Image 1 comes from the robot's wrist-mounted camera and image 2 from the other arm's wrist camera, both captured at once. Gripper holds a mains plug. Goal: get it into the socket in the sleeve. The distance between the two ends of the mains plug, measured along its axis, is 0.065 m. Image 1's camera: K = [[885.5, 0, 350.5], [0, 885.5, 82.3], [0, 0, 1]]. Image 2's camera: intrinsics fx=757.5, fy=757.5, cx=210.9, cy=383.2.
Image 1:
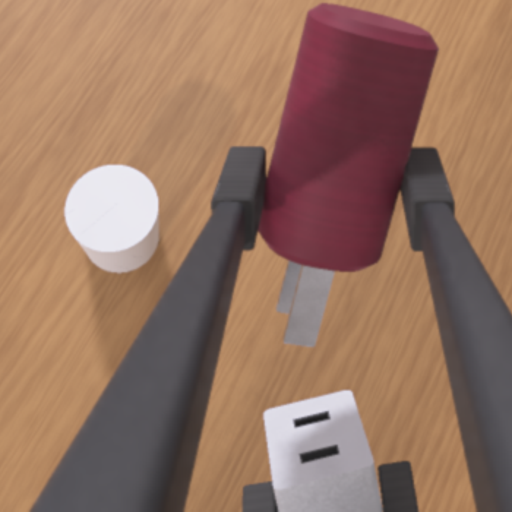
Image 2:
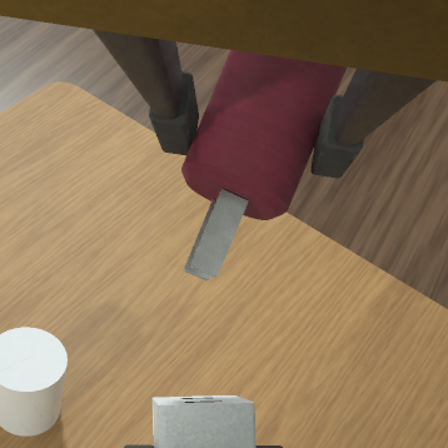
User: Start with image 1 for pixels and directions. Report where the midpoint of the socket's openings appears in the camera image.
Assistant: [315, 436]
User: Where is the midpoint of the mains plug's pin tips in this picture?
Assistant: [294, 328]
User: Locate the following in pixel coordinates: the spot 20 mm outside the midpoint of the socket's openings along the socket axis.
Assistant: [299, 353]
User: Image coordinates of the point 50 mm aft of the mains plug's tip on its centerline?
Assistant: [355, 94]
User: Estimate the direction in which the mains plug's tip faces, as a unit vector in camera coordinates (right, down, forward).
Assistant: [-0.25, 0.95, 0.18]
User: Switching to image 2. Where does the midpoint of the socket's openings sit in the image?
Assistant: [200, 399]
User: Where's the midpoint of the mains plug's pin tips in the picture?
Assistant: [199, 274]
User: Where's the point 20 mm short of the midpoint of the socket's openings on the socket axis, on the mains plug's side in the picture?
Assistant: [198, 312]
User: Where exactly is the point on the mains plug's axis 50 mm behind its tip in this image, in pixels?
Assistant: [285, 65]
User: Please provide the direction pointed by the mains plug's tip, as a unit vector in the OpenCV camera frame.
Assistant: [-0.38, 0.92, 0.01]
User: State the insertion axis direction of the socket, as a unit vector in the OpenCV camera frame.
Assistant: [0.02, 1.00, 0.05]
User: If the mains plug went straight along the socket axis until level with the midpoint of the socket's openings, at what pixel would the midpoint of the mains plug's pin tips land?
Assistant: [202, 401]
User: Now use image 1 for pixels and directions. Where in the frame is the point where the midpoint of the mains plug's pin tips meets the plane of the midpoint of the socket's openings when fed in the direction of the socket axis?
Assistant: [317, 449]
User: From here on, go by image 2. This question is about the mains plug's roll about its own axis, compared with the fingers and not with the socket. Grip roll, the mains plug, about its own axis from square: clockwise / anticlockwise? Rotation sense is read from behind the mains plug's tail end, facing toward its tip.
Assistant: anticlockwise
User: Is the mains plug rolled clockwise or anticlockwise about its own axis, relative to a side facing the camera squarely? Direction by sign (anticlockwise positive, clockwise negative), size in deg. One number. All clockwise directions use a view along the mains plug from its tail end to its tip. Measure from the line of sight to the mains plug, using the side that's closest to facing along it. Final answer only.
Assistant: 5
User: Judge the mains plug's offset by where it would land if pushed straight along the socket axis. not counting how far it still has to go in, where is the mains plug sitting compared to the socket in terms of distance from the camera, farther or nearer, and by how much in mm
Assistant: nearer, 4.6 mm
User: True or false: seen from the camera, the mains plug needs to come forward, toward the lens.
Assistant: False
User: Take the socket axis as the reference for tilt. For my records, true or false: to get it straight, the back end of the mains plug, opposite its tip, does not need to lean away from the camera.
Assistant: True
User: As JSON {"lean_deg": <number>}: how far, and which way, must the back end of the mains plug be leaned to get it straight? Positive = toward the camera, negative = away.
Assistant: {"lean_deg": 2}
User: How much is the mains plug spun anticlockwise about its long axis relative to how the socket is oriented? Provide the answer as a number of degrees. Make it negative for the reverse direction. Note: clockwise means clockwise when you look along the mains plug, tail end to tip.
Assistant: 1
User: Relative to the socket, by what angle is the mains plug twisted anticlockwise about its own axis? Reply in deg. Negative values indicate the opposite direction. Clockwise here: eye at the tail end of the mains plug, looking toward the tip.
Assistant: 1
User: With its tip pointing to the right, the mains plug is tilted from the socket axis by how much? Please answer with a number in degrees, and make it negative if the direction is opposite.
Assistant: -24
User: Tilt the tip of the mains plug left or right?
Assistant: Right
